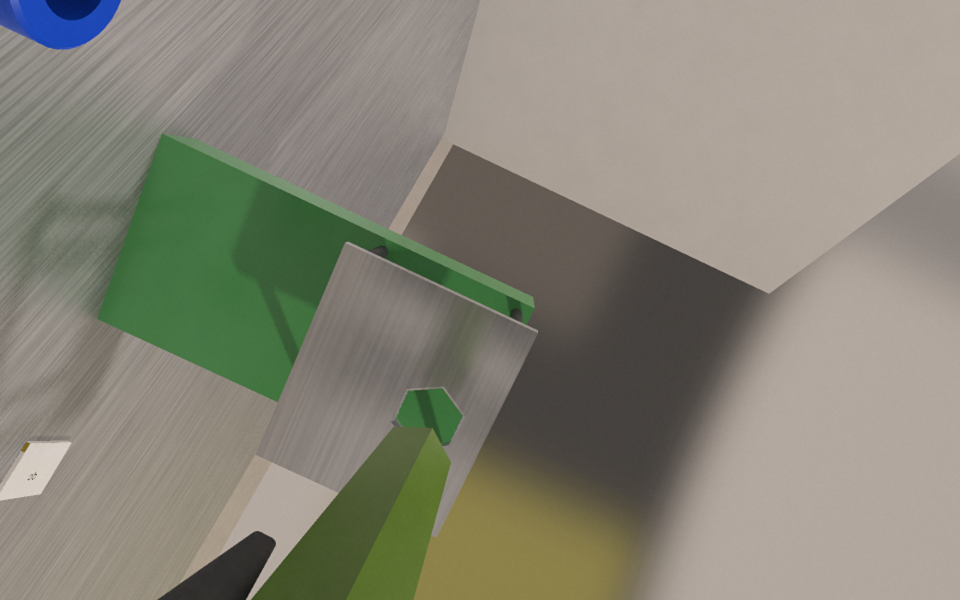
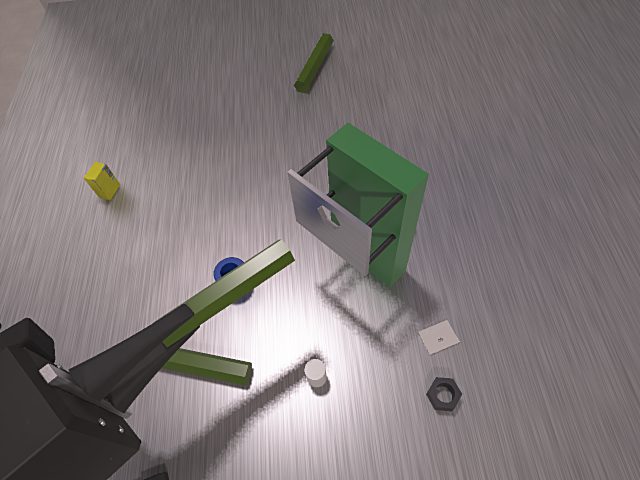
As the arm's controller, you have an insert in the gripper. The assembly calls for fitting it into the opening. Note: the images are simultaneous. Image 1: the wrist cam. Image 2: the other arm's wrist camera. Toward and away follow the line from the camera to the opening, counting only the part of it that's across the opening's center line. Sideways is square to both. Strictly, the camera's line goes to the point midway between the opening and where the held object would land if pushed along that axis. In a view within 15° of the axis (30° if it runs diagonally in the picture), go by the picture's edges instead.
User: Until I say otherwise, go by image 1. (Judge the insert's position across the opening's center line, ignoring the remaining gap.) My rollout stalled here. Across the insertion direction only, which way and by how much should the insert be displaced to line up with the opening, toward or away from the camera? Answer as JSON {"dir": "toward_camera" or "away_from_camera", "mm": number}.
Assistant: {"dir": "away_from_camera", "mm": 3.9}

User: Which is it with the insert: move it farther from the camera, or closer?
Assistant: Move it farther from the camera, 3.9 mm.

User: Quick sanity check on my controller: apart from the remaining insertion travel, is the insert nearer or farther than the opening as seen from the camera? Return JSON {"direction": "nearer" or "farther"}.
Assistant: {"direction": "nearer"}

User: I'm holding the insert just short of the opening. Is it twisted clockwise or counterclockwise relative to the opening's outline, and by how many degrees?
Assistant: Clockwise, 6 degrees.

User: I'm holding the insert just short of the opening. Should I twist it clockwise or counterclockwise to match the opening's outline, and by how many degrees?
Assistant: Counterclockwise, 6 degrees.

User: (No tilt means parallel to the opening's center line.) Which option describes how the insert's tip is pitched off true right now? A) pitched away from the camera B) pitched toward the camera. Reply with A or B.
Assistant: A

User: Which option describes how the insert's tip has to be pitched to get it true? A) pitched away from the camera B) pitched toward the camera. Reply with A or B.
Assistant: B

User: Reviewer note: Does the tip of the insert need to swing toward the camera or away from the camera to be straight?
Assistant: The tip needs to swing 11° toward the camera.
